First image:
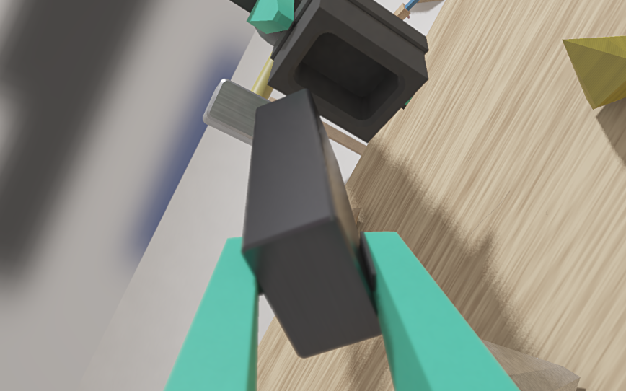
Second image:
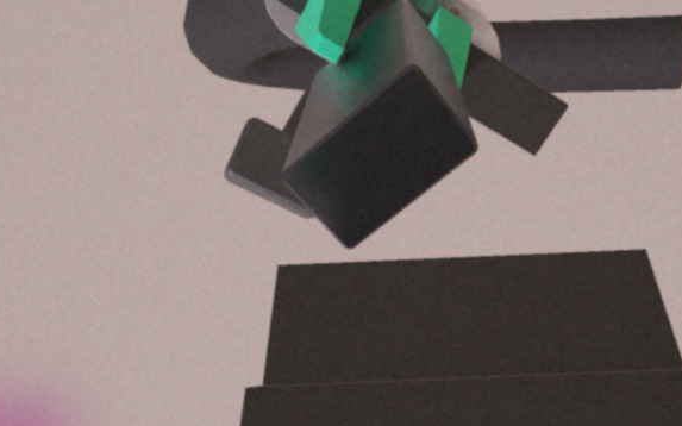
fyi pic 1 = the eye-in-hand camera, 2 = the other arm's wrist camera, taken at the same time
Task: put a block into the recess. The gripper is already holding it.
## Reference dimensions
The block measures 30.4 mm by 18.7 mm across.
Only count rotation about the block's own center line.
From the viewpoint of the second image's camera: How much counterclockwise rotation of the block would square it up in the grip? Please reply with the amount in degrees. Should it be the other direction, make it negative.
21
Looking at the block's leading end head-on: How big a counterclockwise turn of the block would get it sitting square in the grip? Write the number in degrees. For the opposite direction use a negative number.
21
